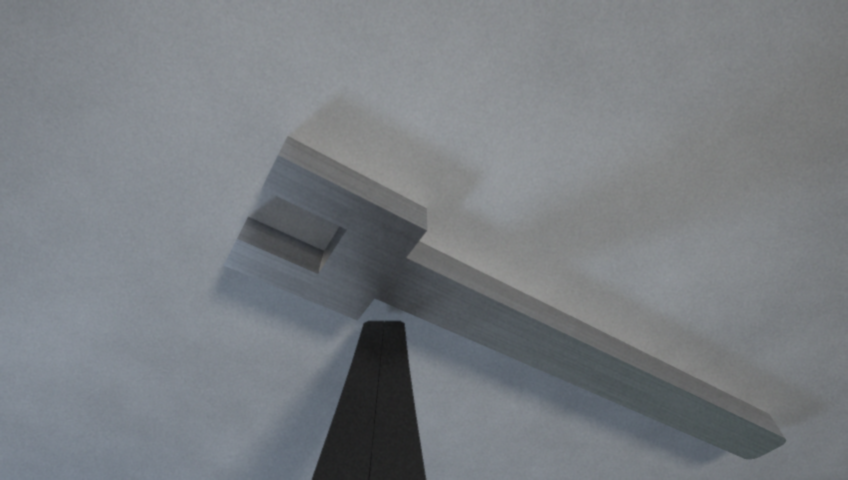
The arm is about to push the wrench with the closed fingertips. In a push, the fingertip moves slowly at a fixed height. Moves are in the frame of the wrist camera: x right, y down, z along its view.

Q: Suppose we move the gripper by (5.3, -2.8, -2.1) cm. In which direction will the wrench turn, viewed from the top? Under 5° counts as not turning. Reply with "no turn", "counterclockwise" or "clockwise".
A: clockwise

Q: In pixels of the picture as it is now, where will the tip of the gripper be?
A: (580, 230)

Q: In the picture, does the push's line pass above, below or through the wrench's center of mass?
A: Above it
